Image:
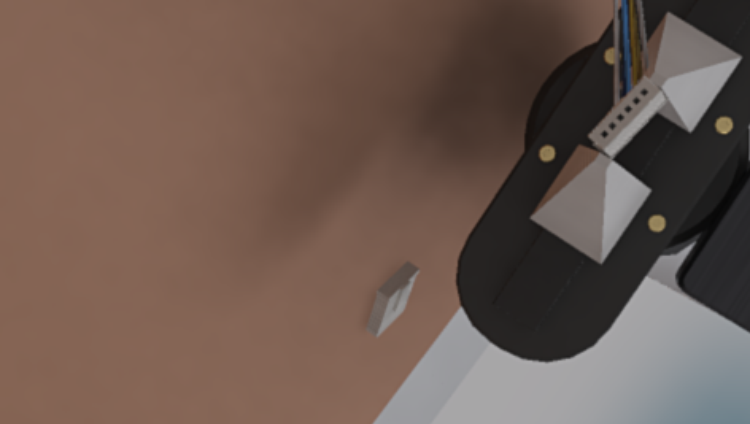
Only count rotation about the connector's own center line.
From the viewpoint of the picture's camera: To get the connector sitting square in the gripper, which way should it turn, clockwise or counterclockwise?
counterclockwise
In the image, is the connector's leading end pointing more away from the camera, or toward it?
toward
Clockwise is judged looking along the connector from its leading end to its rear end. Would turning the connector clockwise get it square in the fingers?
no
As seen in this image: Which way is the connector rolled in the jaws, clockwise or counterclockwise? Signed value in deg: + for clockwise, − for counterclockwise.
10
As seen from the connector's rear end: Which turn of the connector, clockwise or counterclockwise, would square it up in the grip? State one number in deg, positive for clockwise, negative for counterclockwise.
10
